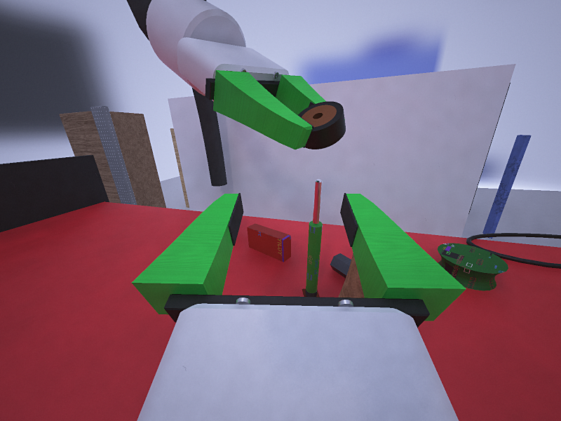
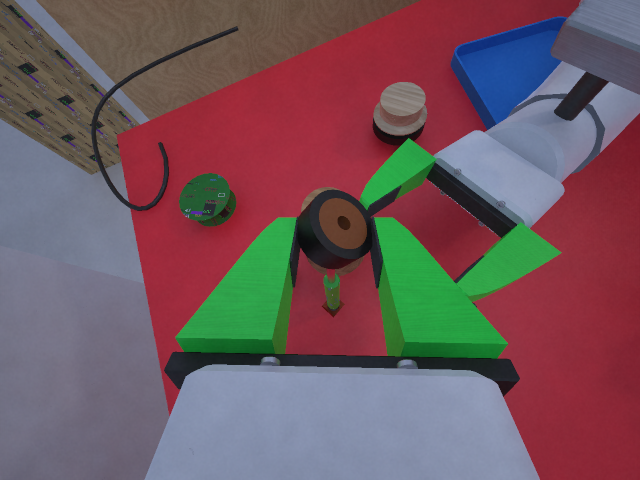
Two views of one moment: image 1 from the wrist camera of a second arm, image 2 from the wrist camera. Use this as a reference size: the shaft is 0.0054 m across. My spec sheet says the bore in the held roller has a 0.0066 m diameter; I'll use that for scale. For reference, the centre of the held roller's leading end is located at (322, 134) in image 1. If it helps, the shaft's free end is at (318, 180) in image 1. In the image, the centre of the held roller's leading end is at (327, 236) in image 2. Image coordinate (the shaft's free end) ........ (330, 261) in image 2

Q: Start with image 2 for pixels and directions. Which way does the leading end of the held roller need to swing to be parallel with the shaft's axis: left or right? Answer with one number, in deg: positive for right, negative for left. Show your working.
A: Leading end at (327, 236)
10 mm back along its center line: (338, 227)
If it were straight, that would be at (326, 226)
The difference has a component of 12.0 px right
At about 2.31 px/mm, that's 12.0 / 2.31 = 5.2 mm
Its back end leans asin(5.2 / 10) = 31° that way, so its leading end points left
Answer: 31

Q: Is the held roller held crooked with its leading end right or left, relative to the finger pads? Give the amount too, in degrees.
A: 30° left
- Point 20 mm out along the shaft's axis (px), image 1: (320, 153)
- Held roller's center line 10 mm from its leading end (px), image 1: (319, 122)
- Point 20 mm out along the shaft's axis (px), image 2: (329, 247)
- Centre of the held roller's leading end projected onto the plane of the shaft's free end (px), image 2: (329, 261)
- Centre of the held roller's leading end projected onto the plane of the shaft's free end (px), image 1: (319, 179)

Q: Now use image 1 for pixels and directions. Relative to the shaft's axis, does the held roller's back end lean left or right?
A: Left

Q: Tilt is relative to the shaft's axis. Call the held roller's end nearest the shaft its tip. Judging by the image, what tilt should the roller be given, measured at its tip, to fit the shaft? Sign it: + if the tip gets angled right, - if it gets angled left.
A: -14°

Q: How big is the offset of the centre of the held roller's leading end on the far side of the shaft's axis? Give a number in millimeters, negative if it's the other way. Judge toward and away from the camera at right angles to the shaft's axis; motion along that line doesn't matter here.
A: 0.4

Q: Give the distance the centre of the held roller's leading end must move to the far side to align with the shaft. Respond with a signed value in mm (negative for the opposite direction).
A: -0.4
